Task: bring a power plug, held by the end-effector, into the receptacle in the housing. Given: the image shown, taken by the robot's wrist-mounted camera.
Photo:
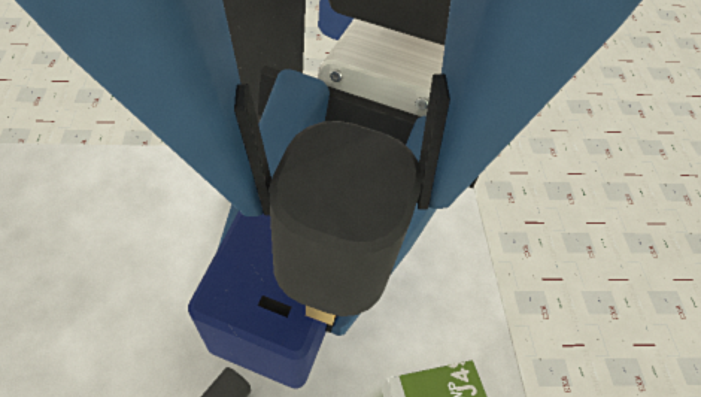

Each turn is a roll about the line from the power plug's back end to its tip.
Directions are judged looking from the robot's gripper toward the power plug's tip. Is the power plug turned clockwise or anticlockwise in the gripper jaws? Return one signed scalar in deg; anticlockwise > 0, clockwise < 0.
-20.9
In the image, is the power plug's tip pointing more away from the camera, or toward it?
Away
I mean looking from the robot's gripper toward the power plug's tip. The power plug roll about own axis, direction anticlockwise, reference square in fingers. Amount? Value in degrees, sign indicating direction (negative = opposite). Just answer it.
-20.9
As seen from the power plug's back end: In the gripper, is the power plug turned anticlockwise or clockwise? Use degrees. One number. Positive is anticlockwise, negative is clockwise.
-20.9
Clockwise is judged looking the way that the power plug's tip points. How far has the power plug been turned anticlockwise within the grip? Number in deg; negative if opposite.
-20.9
